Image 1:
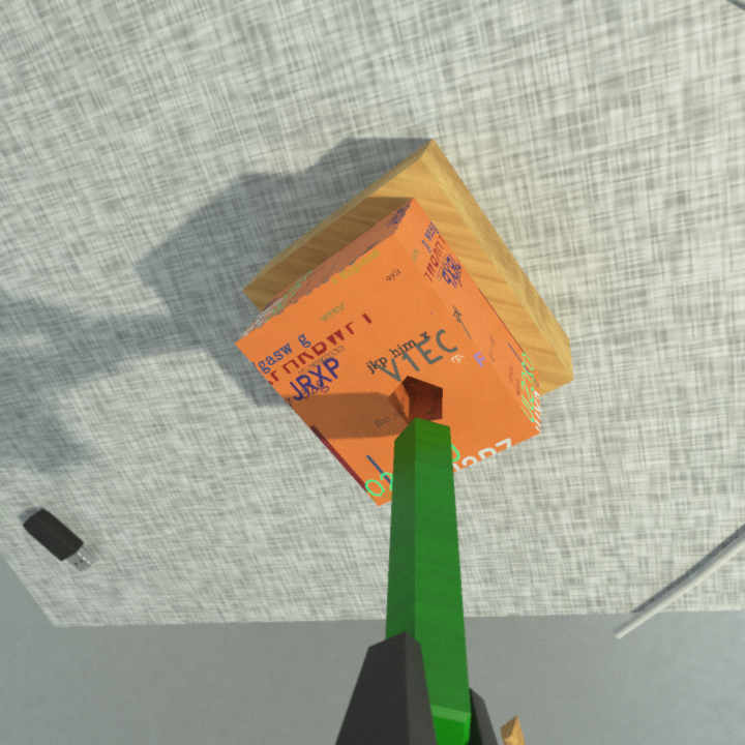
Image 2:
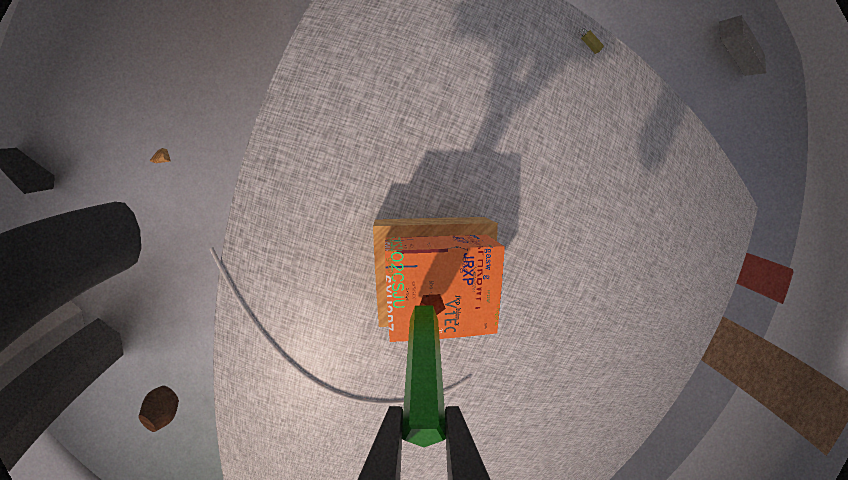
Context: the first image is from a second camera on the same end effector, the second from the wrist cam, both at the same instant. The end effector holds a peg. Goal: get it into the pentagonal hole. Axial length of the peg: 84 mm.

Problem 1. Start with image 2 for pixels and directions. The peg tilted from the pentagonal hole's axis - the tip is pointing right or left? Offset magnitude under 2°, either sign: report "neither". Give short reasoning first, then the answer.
Tip at x=423, y=314
50 mm back along its center line: x=423, y=374
If it were straight, that would be at x=437, y=365
The difference has a component of 15.7 px left
At about 2.28 px/mm, that's 15.7 / 2.28 = 6.9 mm
Its rear end leans asin(6.9 / 50) = 8° that way, so its tip points right
Final answer: right
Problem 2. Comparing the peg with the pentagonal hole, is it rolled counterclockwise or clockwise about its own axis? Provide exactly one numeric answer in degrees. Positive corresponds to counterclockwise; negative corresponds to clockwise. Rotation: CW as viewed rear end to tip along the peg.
0
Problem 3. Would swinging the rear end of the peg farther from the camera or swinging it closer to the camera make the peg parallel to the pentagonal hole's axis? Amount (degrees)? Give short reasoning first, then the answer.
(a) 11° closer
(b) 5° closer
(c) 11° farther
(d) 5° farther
If it were straight, the peg would be seen about 28° from end-on
It's seen about 33° from end-on
Its rear end leans 33 - 28 = 5° farther from the camera, so its tip points closer to the camera
Final answer: b
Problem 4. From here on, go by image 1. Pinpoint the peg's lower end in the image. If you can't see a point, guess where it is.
x=424, y=438
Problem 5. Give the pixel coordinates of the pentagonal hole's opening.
x=417, y=401
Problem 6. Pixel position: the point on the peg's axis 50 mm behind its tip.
x=427, y=578
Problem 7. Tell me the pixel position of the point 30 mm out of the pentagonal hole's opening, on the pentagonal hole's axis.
x=400, y=463
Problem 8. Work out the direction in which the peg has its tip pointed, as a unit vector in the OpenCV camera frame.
[0.06, -0.54, 0.84]
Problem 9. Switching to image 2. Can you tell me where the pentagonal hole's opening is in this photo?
x=431, y=305
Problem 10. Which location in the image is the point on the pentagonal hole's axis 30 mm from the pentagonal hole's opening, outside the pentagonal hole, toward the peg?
x=439, y=329
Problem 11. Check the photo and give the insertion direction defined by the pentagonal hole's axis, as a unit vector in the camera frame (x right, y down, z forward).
[-0.12, -0.22, 0.97]
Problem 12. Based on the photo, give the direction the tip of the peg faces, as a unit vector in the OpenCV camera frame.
[0.00, -0.32, 0.95]
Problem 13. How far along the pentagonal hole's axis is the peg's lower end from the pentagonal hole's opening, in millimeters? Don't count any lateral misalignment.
11.2 mm
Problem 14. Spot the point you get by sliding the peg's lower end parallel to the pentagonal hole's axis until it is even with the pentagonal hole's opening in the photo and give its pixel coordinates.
x=421, y=306
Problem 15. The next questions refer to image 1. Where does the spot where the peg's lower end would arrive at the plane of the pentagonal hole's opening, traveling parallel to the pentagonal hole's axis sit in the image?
x=429, y=416
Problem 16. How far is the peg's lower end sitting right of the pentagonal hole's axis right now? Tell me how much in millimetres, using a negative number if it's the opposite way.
4.7
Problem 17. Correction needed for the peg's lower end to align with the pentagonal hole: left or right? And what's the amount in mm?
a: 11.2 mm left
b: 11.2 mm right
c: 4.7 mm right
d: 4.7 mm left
d
